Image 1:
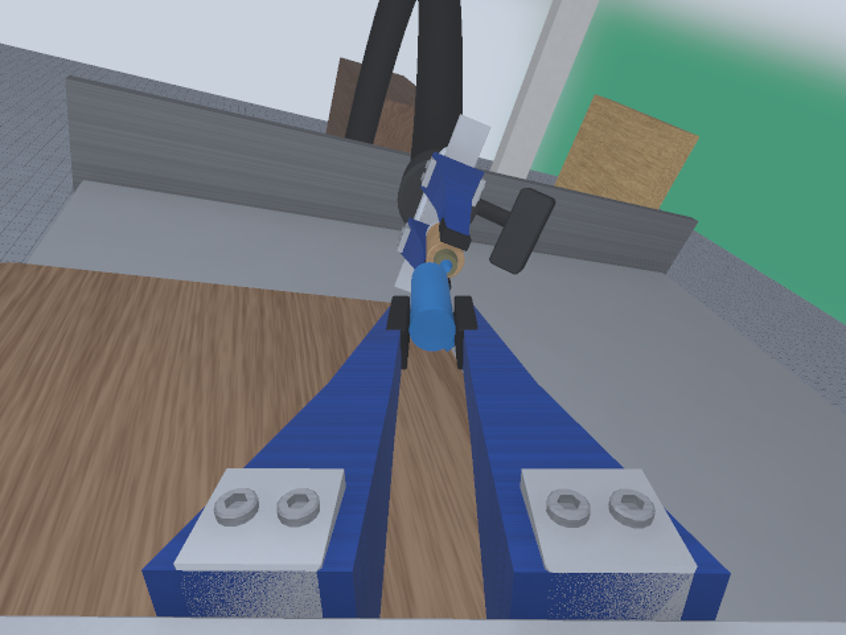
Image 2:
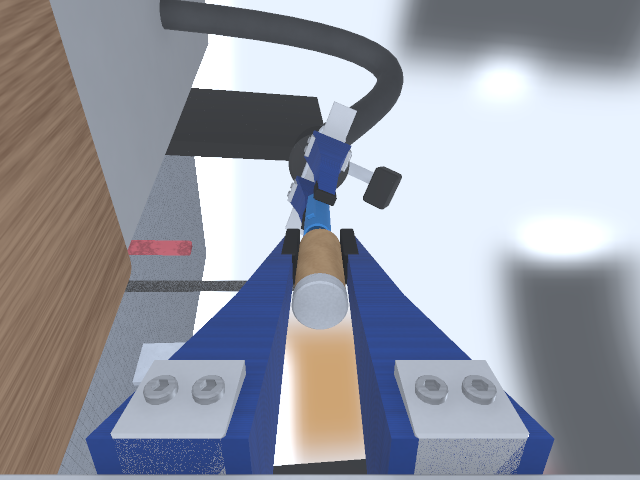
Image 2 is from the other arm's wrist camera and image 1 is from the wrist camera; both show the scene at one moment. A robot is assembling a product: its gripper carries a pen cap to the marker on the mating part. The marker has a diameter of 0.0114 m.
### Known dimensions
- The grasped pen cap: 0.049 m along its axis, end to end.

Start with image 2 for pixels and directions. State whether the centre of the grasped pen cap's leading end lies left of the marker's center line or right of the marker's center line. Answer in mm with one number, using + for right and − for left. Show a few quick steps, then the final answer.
Leading end at [317, 237], marker at [320, 236]
Gap along the axis ≈ 17.9 mm
Pushed straight on, it lands at [317, 251]
Its miss has a component of 2.8 px left
Scale that way ≈ 2.11 px/mm
Offset = 2.8 / 2.11 = 1.3 mm
Answer: -1.3
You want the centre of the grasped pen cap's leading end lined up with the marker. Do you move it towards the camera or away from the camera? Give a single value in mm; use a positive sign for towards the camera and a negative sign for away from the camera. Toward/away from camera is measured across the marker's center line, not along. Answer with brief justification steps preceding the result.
Image 2: leading end at [317, 237], marker at [320, 236]
Image 1: leading end at [429, 279], marker at [446, 269]
Let g be the gap along the axis, d the offset away from image 2's camera, and s the offset to the right in image 2
s ≈ -1.3 mm
In image 2 it looks -0.4 mm out along the axis: 0.38 g - 0.93 d - 0.01 s = -0.4
In image 1 it looks -7.5 mm across the axis (right is positive): -0.88 d + 0.47 s = -7.5
Solving: g = 18.1 mm, d = 7.8 mm
Answer: 7.8
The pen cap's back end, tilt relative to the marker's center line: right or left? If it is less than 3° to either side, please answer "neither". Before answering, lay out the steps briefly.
Leading end at [317, 237]
30 mm back along its center line: [317, 217]
If it were straight, that would be at [317, 217]
The difference has a component of 0.1 px right
At about 1.68 px/mm, that's 0.1 / 1.68 = 0.1 mm
Its back end leans asin(0.1 / 30) = 0° that way
Answer: neither
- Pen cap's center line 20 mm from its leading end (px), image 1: [430, 297]
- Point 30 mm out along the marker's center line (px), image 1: [449, 293]
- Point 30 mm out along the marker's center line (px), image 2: [320, 215]
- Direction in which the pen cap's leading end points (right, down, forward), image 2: [0.00, 0.40, -0.92]
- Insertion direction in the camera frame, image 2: [0.00, 0.39, -0.92]
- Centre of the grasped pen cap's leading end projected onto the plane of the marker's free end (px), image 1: [429, 265]
